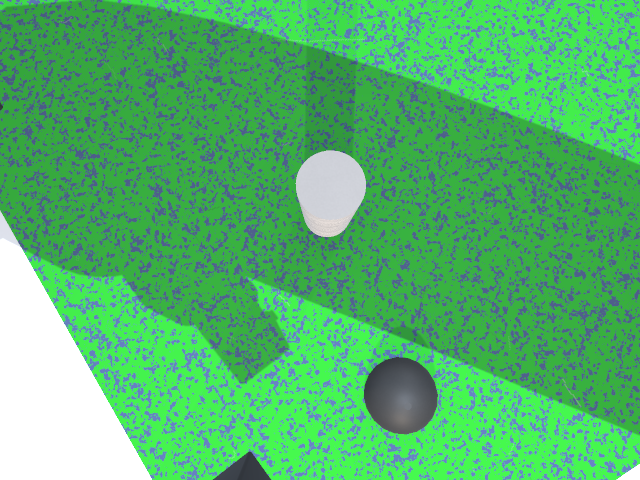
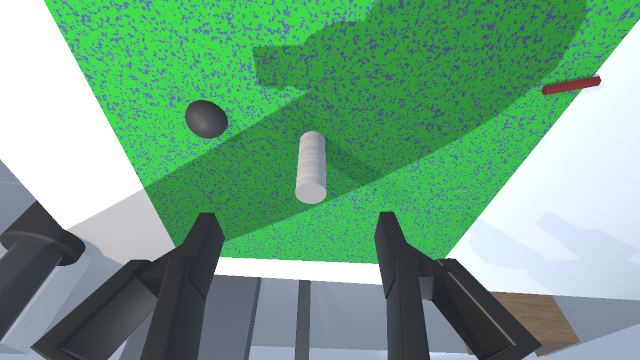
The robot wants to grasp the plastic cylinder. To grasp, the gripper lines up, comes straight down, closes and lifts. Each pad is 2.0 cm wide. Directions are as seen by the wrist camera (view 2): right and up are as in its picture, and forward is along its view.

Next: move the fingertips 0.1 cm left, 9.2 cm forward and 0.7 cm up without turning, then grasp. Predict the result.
The fingers miss it, and close on air.
